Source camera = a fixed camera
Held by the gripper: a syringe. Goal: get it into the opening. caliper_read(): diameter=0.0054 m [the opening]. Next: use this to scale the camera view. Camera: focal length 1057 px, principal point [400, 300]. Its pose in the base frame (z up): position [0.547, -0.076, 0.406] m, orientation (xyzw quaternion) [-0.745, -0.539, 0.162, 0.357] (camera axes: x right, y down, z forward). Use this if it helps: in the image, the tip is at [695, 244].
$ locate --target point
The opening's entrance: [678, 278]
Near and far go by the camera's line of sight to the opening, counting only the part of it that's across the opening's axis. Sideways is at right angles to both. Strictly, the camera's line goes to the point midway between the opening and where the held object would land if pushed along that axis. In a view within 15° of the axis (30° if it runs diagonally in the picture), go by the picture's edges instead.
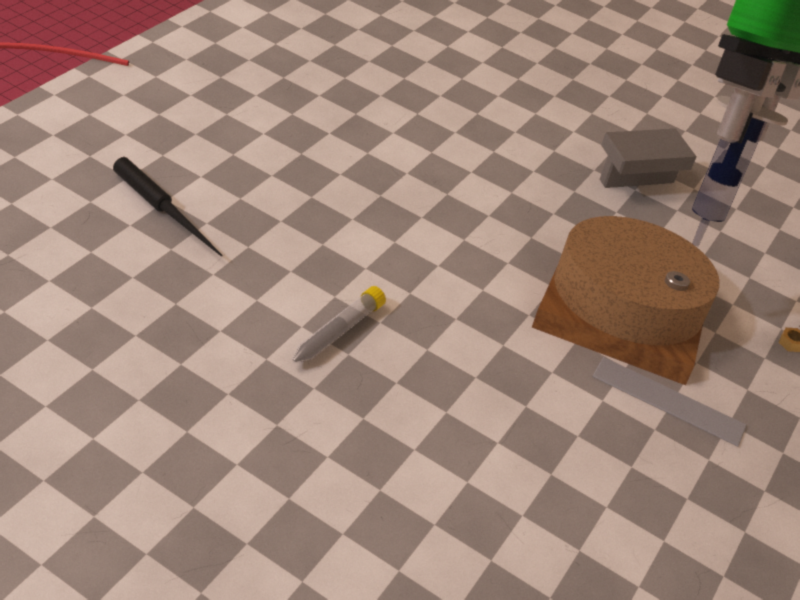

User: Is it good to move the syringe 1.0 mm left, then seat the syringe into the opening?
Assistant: Not yet. Swing the syringe's rear end 7.9 deg to the near side, pivoting on its tip. Then make that move, and guide it straight in.
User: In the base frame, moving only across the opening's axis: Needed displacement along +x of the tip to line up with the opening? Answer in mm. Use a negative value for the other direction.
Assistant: -1.0
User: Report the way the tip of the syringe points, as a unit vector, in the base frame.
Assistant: [0.20, -0.18, -0.96]
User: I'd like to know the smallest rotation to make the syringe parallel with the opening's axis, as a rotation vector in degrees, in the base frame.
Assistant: [5, 6, 0]
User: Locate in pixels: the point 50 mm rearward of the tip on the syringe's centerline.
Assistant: [731, 159]
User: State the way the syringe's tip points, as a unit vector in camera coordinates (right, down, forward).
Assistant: [-0.23, 0.85, 0.48]
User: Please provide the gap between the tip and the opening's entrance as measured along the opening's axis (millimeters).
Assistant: 23.2 mm
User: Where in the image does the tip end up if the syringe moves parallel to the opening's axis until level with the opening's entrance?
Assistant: [680, 279]
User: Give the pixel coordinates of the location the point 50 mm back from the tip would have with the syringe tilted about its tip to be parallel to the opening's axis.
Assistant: [730, 164]
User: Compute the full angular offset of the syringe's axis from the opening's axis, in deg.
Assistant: 7.9 deg
